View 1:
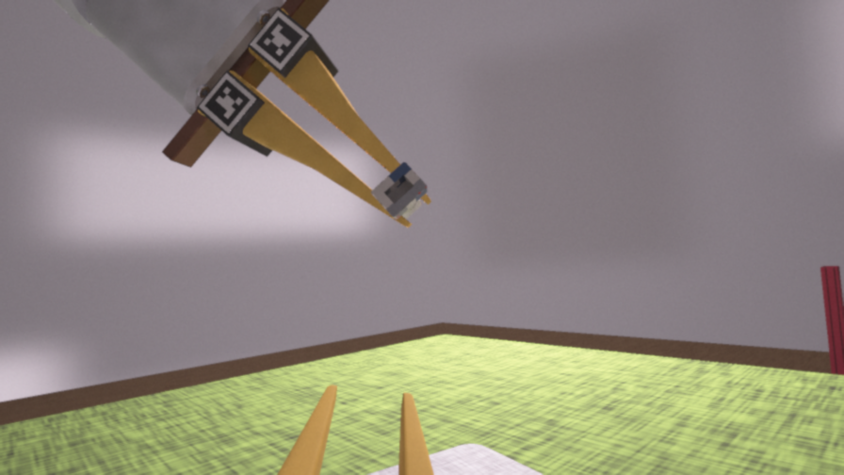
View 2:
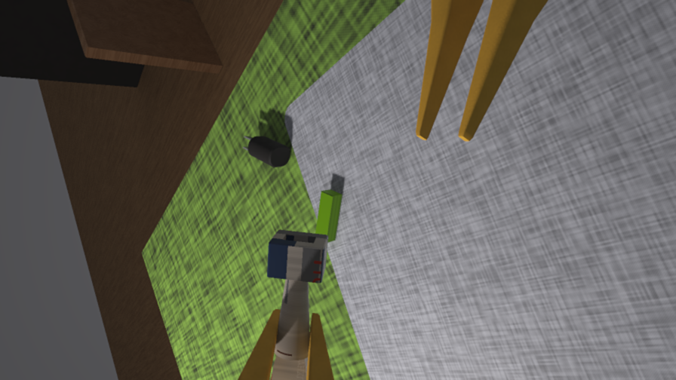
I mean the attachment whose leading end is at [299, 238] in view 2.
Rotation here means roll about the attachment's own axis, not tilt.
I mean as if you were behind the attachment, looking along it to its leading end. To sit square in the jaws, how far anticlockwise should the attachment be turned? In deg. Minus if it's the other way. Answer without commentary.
-7.0

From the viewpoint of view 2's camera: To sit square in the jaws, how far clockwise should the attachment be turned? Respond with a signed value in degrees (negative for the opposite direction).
-7.0
